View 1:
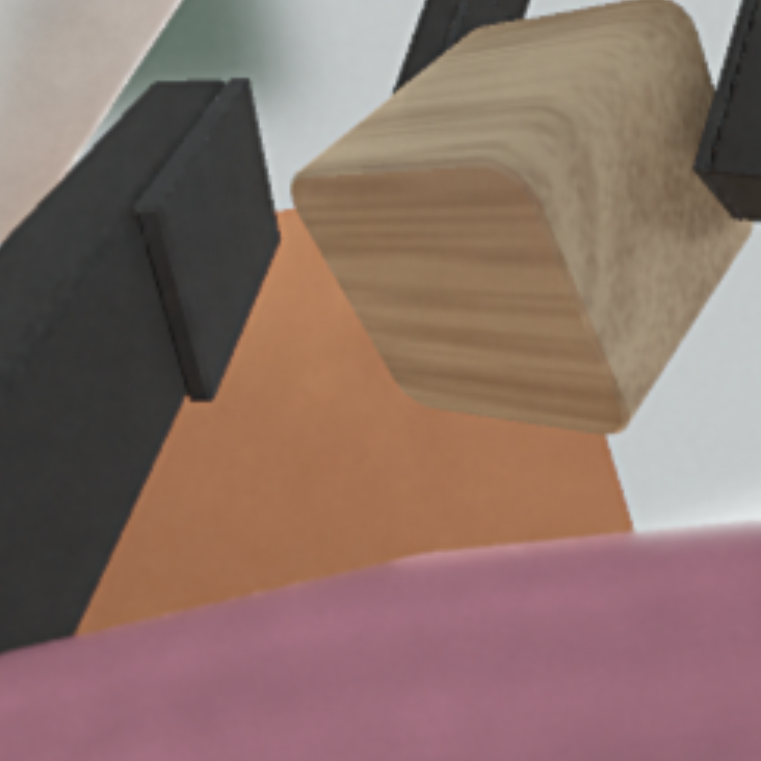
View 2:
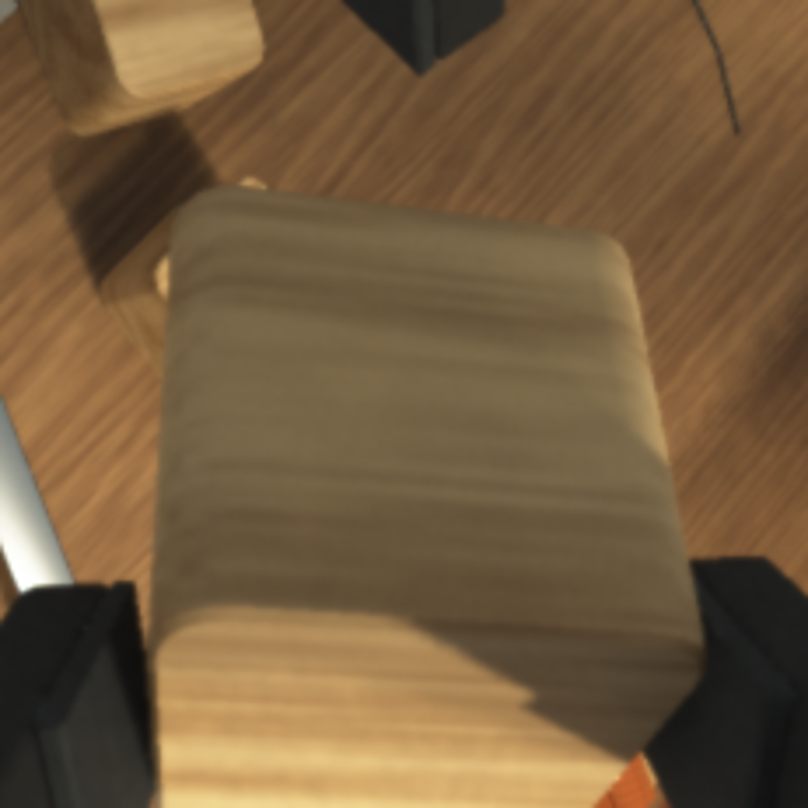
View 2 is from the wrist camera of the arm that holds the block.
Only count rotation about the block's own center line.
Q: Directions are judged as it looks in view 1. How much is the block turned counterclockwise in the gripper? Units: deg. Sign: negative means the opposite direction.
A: 10
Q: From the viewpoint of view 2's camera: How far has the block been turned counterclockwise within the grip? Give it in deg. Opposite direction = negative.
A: -10
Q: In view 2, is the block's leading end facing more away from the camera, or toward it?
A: Away
